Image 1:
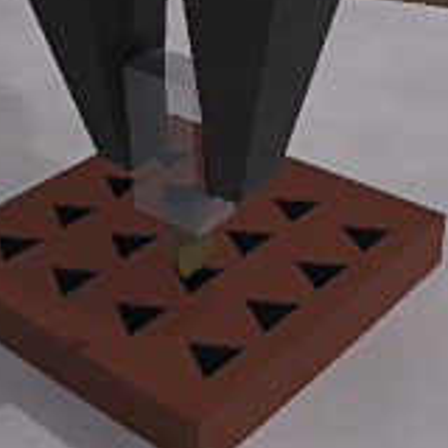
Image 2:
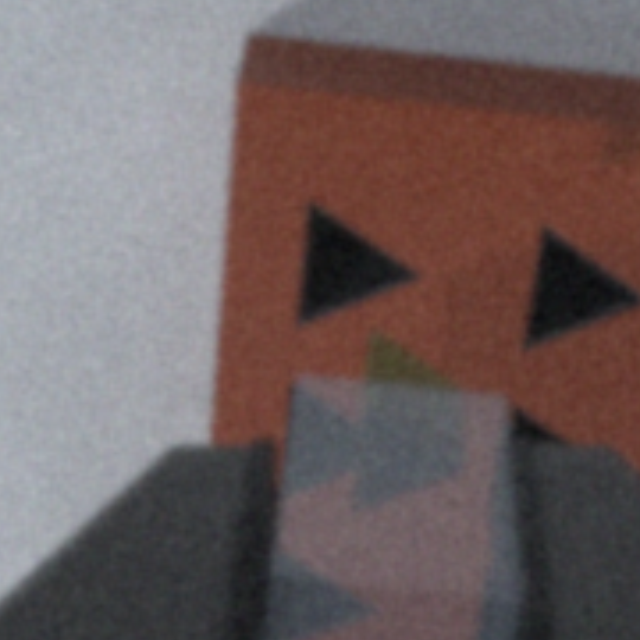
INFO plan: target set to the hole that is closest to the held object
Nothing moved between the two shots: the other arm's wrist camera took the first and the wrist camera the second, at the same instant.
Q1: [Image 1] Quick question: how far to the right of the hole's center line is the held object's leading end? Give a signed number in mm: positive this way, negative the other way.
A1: -3.1
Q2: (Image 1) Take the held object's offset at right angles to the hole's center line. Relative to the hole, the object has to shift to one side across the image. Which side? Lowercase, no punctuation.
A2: right
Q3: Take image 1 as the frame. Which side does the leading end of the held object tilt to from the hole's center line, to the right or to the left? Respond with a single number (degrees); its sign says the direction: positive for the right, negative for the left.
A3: 0
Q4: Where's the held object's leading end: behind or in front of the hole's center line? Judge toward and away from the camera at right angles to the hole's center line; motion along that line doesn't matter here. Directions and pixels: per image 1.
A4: Behind
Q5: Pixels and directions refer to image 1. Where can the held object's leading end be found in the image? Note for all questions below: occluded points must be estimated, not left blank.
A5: [187, 268]
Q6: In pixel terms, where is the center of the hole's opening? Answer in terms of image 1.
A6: [212, 355]
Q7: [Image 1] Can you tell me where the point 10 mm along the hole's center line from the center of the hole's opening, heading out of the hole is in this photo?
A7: [209, 306]
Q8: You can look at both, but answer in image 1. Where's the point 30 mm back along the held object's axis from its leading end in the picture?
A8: [177, 89]
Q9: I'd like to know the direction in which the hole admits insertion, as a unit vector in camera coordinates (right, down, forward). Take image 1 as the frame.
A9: [0.03, 0.87, 0.49]
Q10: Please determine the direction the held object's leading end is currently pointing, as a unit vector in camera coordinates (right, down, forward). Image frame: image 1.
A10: [0.02, 0.86, 0.50]
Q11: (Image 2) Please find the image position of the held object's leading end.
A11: [397, 366]
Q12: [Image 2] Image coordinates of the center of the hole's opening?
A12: [342, 269]
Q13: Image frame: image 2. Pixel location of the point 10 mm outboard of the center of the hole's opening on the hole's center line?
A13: [338, 327]
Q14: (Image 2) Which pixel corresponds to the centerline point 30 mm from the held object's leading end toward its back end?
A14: [389, 614]
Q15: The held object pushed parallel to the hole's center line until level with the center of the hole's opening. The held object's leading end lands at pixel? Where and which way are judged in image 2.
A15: [398, 271]
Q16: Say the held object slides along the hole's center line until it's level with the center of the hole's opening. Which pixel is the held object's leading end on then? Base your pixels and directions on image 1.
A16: [192, 346]
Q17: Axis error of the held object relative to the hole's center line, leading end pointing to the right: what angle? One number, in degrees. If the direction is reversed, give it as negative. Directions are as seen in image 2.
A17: 1
